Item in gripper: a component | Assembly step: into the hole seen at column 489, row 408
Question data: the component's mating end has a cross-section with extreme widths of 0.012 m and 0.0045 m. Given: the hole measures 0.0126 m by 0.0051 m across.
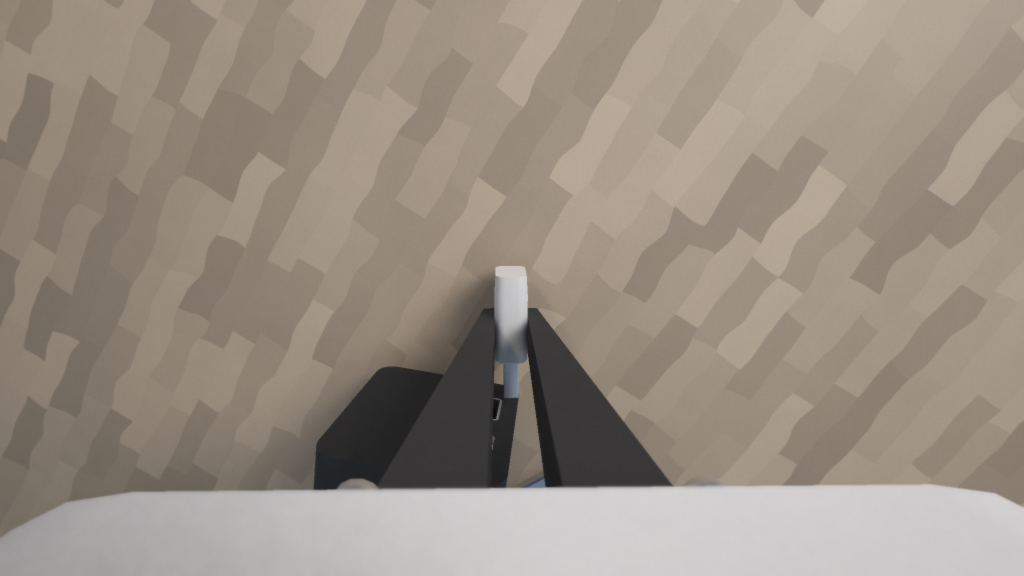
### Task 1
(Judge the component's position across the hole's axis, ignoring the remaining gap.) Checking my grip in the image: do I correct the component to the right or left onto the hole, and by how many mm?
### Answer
Left, 5.5 mm

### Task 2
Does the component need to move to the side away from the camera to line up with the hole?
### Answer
No

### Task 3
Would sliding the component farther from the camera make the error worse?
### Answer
Yes

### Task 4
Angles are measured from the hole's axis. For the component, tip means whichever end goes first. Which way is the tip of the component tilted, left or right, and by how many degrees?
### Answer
Right, 8 degrees

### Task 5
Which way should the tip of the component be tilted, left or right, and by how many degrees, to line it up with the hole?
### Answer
Left, 8 degrees

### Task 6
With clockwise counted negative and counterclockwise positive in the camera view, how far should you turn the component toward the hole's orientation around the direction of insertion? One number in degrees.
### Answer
-5°

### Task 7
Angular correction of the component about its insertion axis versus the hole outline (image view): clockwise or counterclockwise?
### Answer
clockwise
